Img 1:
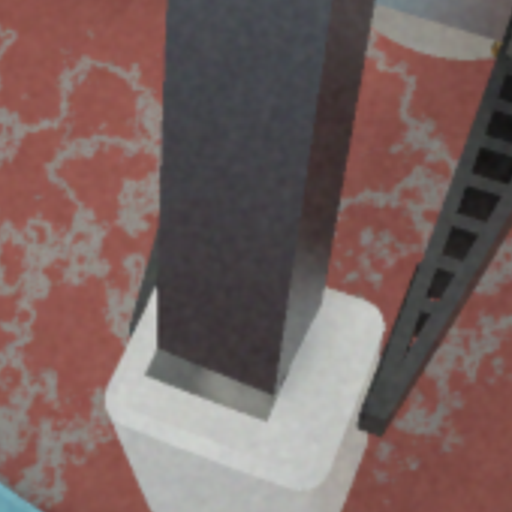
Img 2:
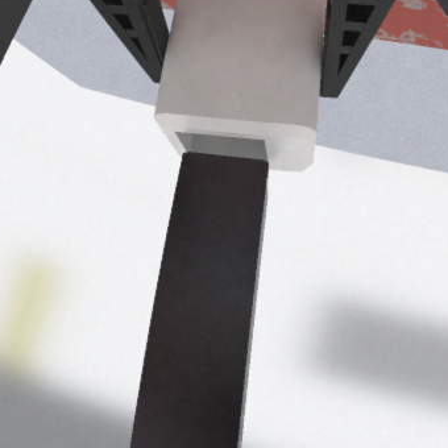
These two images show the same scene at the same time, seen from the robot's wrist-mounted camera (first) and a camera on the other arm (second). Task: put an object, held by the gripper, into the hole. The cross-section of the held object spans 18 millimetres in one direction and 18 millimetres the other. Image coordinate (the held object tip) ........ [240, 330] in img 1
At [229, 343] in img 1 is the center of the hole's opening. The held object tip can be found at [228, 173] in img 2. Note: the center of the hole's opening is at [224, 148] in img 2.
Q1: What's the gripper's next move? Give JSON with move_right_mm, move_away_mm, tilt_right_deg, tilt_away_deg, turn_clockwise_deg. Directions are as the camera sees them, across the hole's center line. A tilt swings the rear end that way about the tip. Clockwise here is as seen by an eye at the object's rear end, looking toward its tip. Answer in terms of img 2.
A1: {"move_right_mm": -1.6, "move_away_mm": 0.8, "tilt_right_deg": 2, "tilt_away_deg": 14, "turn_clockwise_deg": -2}
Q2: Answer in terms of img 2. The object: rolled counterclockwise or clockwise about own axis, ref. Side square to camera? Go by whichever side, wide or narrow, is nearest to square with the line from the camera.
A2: Counterclockwise
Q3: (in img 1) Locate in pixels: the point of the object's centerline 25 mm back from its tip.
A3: [251, 222]
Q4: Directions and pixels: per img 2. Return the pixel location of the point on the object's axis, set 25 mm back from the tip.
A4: [211, 281]
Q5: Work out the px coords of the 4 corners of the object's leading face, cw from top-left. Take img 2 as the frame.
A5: [189, 151], [264, 159], [263, 193], [196, 185]
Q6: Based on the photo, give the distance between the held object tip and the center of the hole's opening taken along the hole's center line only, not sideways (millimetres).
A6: 5.7 mm
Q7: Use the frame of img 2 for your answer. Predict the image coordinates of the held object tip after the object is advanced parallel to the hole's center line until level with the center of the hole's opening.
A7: [231, 149]
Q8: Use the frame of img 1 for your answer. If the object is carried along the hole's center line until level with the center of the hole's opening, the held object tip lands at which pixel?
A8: [241, 344]
